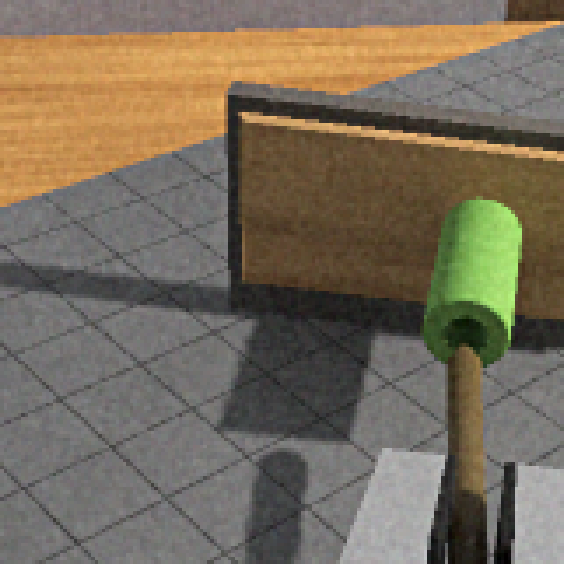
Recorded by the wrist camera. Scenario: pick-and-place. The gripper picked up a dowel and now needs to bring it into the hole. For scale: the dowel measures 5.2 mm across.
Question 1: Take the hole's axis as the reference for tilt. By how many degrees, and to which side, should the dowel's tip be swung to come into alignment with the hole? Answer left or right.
6 degrees, right
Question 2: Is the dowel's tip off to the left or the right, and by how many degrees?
The left, 6°
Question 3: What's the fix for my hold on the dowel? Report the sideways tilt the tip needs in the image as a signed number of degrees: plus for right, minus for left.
6°
